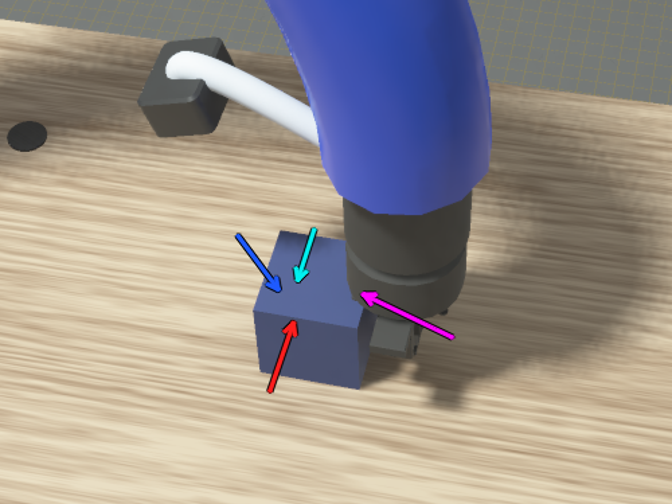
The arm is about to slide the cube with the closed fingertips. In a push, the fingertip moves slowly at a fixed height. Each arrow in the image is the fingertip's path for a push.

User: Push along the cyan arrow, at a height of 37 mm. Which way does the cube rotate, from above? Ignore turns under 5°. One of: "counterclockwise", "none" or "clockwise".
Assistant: counterclockwise
